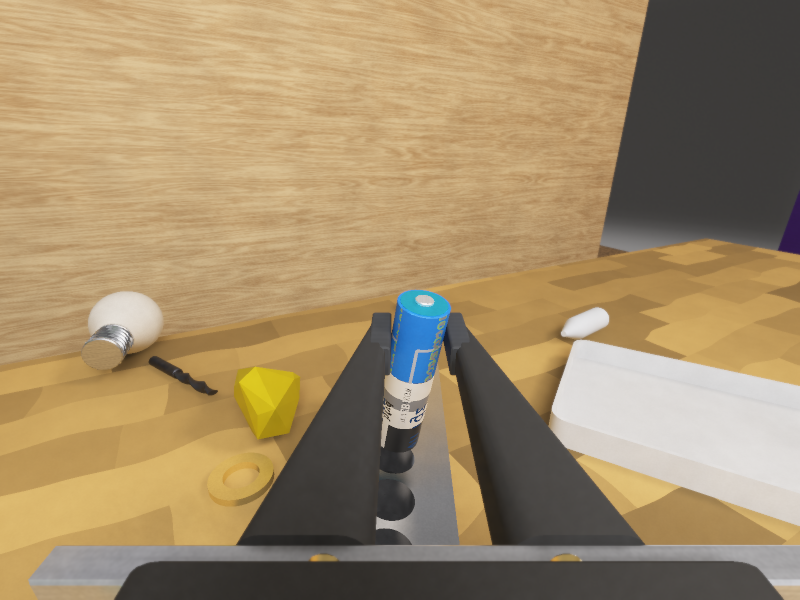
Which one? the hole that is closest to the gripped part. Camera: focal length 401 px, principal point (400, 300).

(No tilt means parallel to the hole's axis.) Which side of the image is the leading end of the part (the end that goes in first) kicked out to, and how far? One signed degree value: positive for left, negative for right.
2°
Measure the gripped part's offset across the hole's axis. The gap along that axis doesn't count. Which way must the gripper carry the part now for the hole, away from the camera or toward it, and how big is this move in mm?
Away from the camera, 1.1 mm.
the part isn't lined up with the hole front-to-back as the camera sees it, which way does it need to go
back, away from the camera
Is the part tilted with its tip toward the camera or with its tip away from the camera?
It's tilted 9° with its tip away from the camera.
